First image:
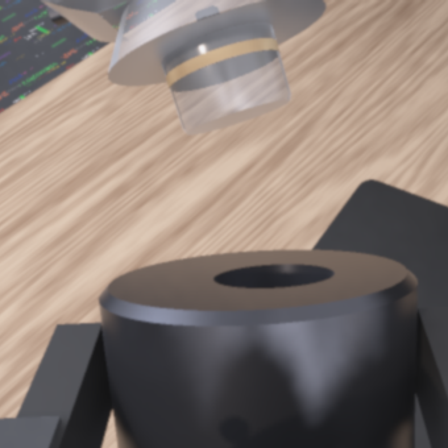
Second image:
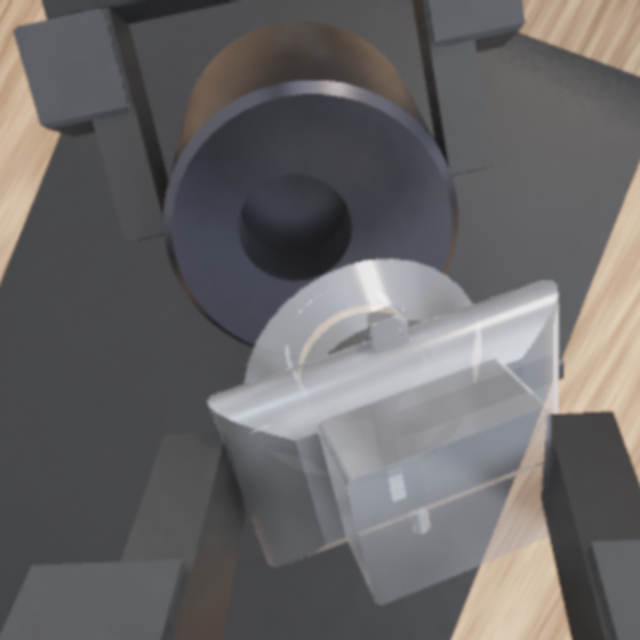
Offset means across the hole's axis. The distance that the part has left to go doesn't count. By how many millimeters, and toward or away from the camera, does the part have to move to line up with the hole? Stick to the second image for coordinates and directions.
9.6 mm toward the camera.
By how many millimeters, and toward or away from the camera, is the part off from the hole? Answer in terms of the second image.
9.6 mm away from the camera.
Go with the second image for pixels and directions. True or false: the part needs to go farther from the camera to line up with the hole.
False
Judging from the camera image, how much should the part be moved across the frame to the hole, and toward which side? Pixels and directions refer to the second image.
6.9 mm toward the left
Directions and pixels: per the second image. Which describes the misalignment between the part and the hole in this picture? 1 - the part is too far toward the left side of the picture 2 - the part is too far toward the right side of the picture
2
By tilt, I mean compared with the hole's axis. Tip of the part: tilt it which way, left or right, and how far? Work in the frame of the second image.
14.2° to the right
